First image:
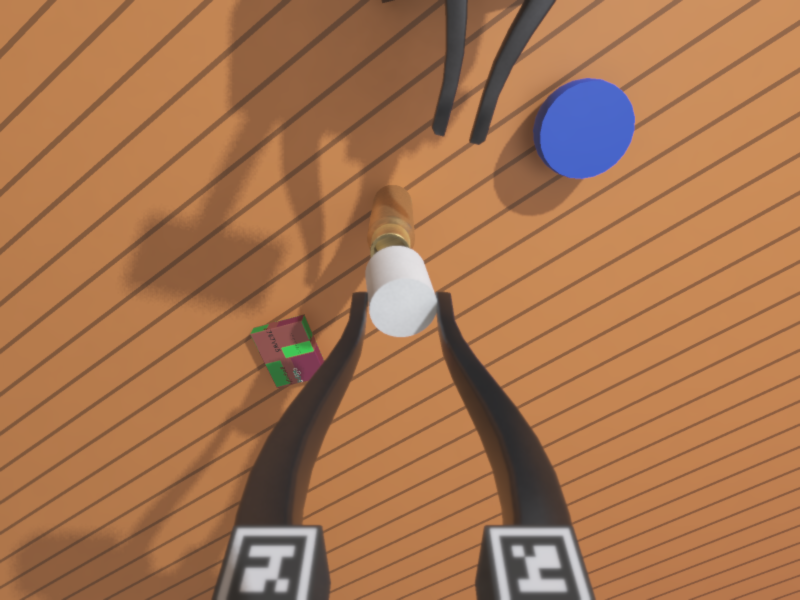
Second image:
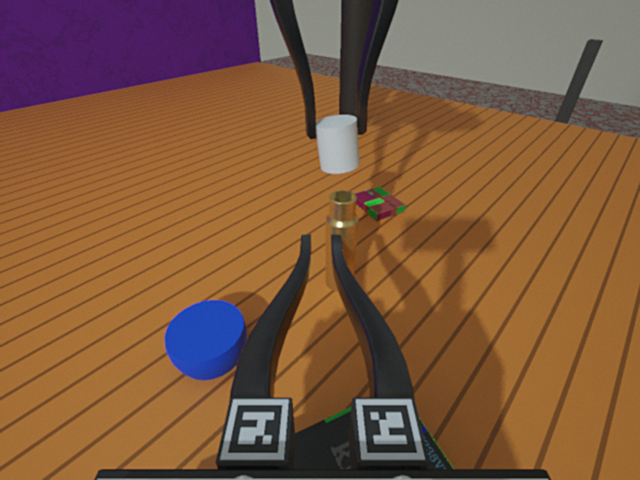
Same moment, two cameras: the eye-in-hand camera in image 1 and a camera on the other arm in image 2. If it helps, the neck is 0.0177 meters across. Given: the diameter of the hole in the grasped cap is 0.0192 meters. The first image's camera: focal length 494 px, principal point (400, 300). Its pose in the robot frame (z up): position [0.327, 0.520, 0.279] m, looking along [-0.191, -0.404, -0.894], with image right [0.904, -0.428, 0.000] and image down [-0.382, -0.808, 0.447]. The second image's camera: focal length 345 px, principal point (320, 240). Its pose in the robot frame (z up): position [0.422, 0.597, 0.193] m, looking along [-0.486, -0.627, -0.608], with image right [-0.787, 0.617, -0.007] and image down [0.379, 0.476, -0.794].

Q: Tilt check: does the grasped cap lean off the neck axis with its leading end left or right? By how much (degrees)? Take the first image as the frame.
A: Left, 6.7°
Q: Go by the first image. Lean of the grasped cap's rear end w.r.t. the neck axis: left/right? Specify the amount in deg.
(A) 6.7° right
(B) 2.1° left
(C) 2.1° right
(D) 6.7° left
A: A
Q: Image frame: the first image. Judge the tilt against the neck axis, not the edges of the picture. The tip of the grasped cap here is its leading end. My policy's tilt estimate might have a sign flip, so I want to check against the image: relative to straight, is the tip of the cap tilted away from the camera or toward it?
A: The tip is tilted toward the camera.
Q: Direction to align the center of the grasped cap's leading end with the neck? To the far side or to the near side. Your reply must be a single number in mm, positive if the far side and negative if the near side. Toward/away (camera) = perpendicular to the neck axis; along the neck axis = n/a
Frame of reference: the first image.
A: 0.0
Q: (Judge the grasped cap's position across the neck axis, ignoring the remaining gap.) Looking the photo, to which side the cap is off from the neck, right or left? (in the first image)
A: Right
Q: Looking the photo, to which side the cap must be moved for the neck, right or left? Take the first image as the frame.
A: Left
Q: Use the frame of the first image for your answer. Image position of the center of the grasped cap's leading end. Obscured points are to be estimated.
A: (395, 273)
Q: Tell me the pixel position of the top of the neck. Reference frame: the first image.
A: (390, 252)
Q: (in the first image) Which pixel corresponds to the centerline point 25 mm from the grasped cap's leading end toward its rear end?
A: (403, 306)
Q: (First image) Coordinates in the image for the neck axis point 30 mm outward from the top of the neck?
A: (388, 281)
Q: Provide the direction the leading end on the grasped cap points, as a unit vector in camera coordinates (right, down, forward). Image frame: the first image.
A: [-0.11, -0.51, 0.85]
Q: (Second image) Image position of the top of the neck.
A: (342, 196)
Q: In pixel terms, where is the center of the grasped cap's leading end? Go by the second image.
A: (340, 165)
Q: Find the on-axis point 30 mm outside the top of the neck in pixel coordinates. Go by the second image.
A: (344, 153)
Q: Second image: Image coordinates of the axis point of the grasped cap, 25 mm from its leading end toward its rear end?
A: (335, 124)
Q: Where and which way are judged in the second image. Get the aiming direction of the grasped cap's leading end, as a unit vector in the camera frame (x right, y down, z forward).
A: [0.13, 0.81, 0.57]
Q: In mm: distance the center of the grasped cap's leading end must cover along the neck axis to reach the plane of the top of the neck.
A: 22.1 mm
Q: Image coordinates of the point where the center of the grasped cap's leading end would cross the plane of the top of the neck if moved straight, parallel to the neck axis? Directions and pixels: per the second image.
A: (339, 196)
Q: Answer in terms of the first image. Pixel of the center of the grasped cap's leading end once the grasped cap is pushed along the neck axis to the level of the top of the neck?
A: (395, 252)
